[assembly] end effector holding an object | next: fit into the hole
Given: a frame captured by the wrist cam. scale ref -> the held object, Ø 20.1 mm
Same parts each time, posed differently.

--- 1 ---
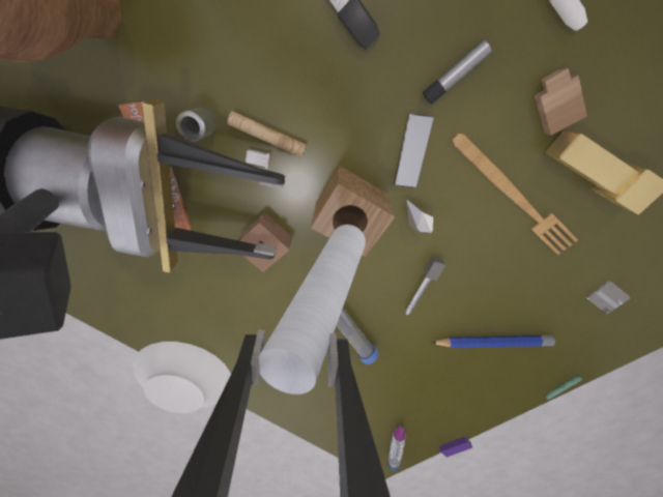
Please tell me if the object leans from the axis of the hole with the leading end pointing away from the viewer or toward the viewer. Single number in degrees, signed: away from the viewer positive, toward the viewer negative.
2

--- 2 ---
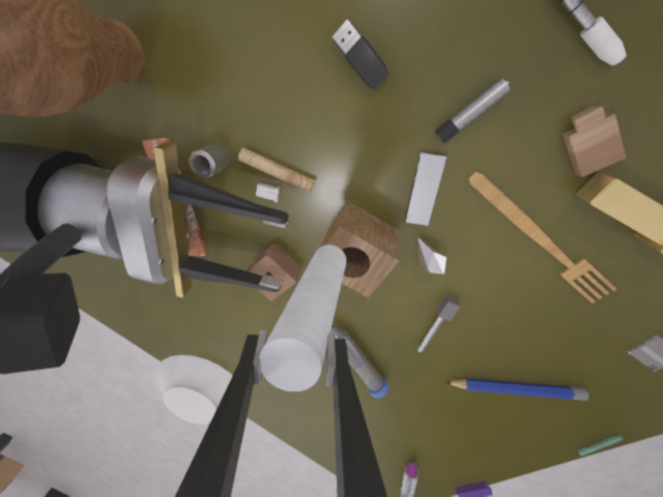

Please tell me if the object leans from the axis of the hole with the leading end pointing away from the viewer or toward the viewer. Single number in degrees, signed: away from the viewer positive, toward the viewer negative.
11

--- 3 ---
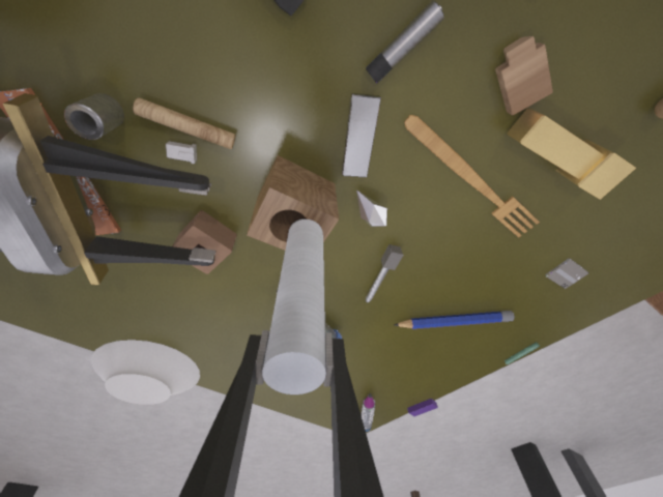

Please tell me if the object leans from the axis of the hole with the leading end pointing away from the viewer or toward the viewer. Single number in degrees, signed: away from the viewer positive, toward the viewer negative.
8

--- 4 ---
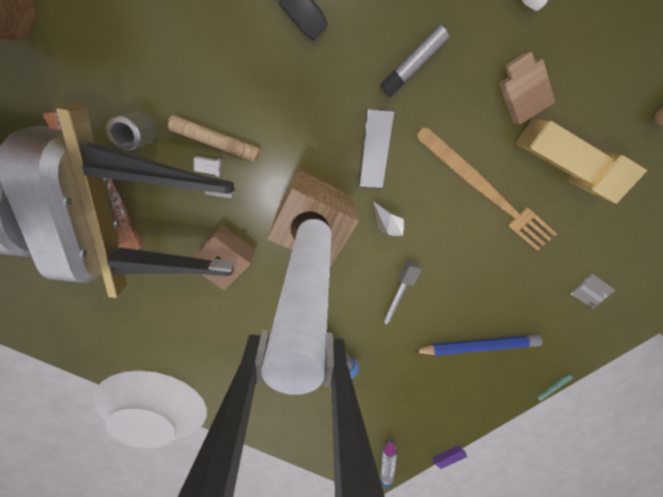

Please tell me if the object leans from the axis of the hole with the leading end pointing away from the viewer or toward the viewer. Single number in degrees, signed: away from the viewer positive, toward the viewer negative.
-2

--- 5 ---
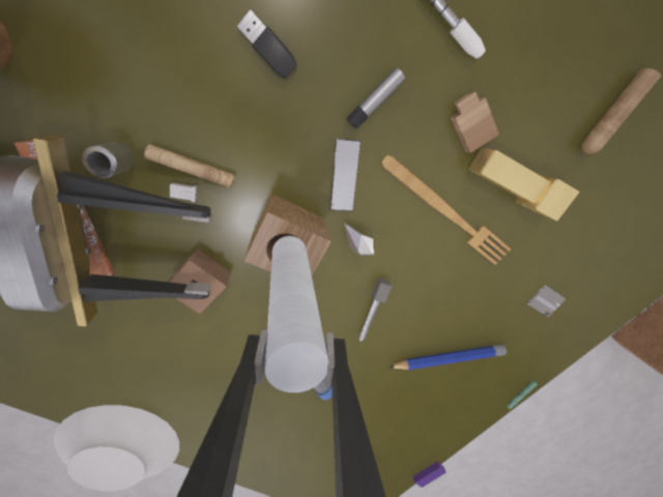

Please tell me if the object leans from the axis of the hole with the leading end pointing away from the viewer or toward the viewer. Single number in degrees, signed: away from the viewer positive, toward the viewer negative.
2

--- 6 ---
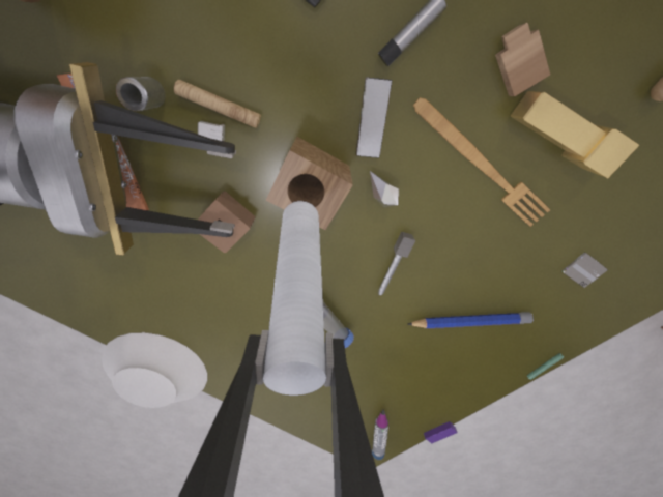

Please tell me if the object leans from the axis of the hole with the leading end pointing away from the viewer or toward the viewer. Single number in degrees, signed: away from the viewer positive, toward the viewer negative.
-8

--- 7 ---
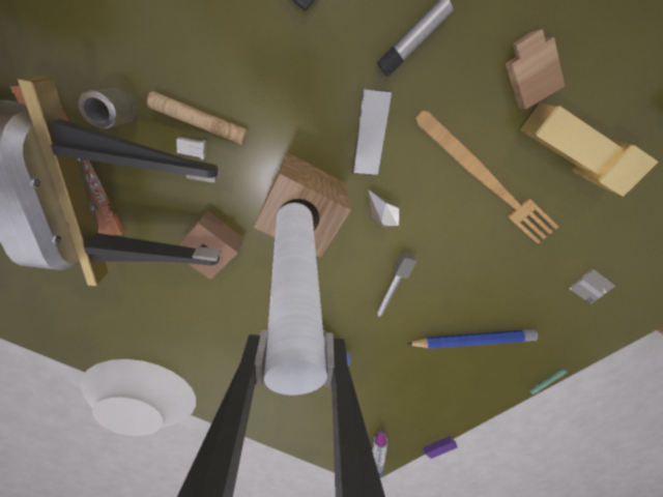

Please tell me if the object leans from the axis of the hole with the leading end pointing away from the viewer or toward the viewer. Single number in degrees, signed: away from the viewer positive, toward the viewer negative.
-6

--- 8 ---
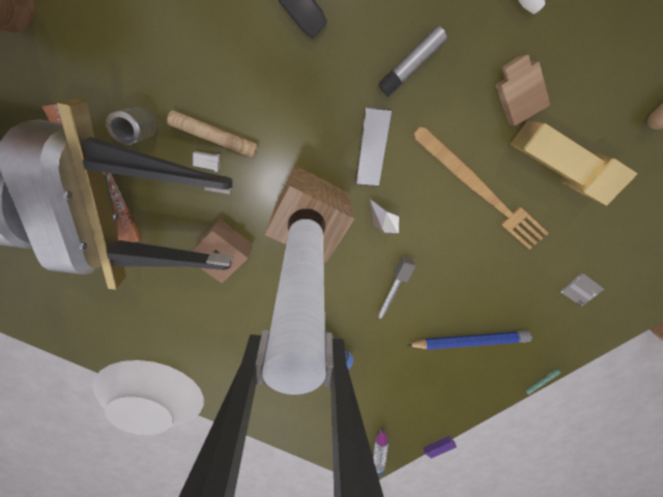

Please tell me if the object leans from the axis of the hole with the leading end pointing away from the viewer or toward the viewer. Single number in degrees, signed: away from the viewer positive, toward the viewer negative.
0
